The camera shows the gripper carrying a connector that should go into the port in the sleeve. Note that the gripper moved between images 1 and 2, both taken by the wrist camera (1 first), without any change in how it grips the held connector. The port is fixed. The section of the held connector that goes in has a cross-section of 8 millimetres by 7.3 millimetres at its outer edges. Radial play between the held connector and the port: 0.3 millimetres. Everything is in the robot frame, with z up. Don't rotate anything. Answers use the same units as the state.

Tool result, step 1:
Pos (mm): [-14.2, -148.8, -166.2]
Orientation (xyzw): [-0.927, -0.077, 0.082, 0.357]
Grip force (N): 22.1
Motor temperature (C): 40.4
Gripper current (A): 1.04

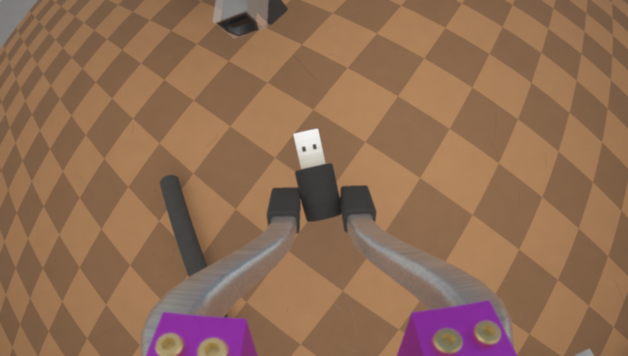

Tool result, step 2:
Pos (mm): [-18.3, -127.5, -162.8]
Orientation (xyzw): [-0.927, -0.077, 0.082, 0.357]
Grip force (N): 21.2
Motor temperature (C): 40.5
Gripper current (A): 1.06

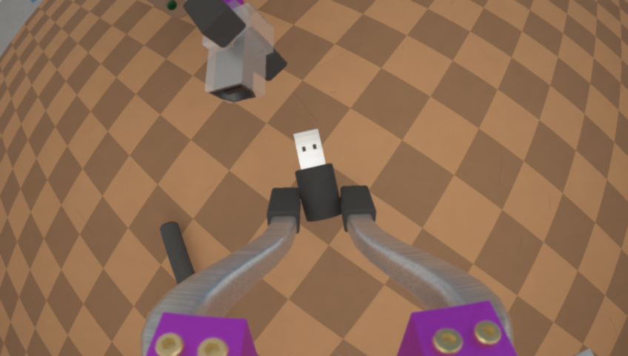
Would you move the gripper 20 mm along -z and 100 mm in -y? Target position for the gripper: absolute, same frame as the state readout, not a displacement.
[-18.3, -227.5, -182.8]
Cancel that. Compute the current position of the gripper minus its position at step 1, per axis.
[-4.1, 21.3, 3.4]
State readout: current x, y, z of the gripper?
[-18.3, -127.5, -162.8]
